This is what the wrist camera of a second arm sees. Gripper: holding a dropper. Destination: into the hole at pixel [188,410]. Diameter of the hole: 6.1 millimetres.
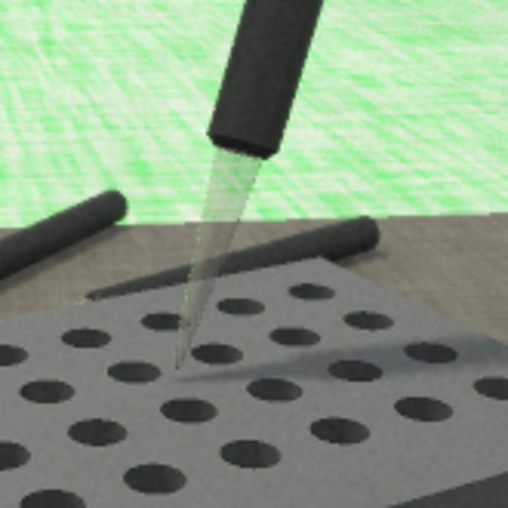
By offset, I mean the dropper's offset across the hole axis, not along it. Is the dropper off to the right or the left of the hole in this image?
The left

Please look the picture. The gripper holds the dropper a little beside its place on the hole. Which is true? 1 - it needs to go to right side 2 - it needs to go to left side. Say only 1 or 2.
1

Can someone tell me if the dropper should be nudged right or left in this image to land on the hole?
It should be nudged right.

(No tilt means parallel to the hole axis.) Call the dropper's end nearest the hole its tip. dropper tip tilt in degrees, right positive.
-13

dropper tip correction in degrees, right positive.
13

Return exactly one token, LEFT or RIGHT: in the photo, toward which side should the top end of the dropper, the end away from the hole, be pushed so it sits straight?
LEFT

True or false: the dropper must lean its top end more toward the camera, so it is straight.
True

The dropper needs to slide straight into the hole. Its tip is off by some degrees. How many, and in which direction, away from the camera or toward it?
18 degrees, toward the camera.

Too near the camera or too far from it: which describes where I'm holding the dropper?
Too far from it.

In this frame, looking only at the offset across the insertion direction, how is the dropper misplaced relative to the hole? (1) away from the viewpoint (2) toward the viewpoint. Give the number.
1
